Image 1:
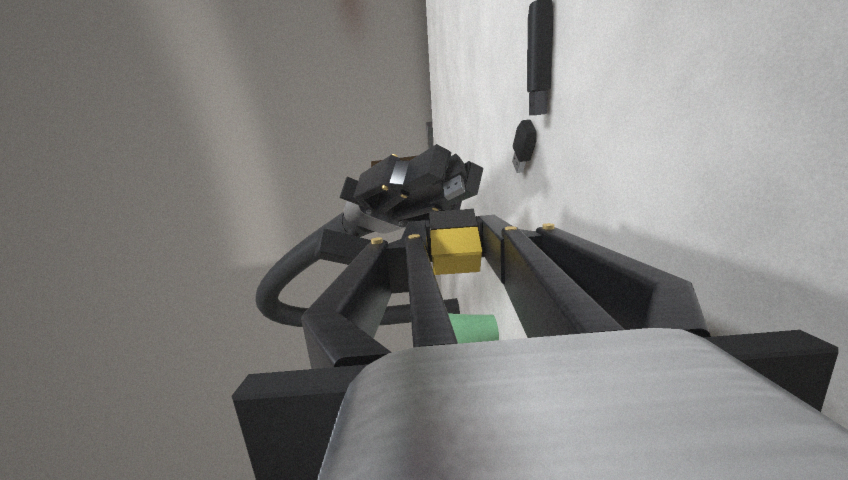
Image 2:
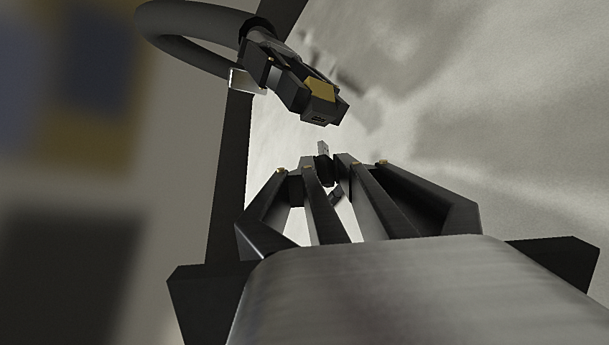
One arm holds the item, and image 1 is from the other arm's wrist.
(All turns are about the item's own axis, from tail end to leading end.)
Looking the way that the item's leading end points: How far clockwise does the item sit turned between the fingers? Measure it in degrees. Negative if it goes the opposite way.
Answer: -25.6
